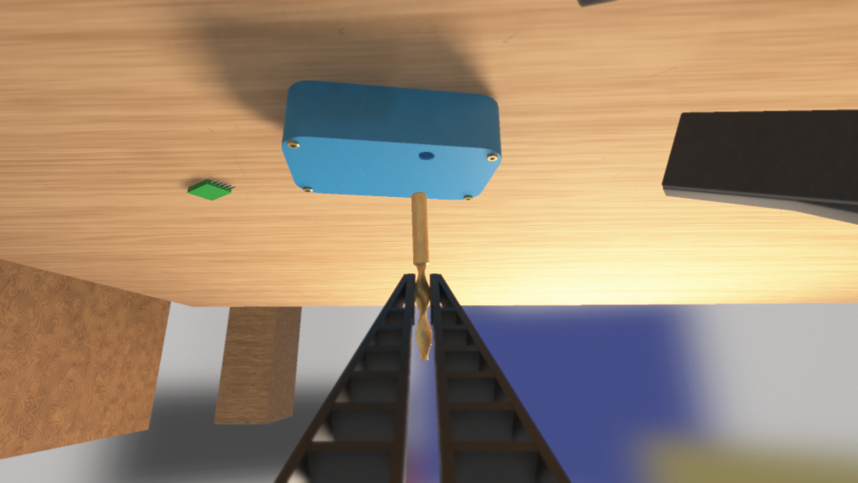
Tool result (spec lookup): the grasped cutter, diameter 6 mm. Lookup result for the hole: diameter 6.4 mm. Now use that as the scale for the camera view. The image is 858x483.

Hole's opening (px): (425, 156)
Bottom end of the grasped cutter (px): (418, 193)
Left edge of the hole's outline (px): (418, 156)
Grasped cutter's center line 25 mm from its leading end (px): (421, 257)
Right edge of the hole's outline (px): (433, 156)
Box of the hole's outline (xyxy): [418, 152, 433, 159]
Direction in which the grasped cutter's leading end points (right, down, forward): [-0.03, -0.98, 0.20]
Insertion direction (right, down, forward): [0.00, -0.95, 0.30]
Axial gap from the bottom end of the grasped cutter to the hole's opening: 20.0 mm
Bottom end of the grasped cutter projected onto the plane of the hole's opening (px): (419, 147)
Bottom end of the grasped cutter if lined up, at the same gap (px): (426, 200)
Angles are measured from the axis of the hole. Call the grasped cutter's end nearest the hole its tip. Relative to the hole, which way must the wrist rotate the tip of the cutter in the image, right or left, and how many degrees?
Right, 2 degrees
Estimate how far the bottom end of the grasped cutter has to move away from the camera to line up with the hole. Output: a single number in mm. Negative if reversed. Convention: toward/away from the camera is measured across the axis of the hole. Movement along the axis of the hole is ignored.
7.0
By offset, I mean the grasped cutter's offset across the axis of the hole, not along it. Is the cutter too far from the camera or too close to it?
Too close to the camera, by 7.0 mm.
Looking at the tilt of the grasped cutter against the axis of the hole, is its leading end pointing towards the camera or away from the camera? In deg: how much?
6° towards
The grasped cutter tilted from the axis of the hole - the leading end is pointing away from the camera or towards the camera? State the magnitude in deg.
6° towards
